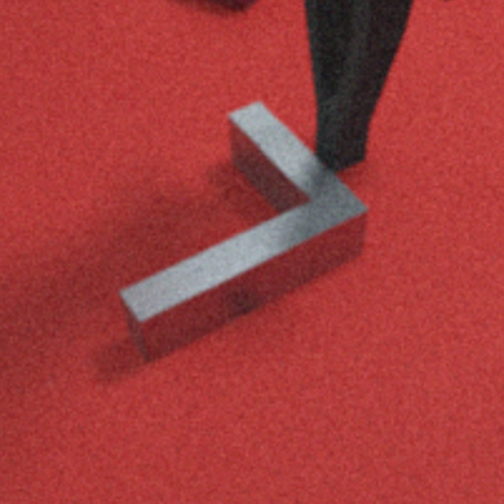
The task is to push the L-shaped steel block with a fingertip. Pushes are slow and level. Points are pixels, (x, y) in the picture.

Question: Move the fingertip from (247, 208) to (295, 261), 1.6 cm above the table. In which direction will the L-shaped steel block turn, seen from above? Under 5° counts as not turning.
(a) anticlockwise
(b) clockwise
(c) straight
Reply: c
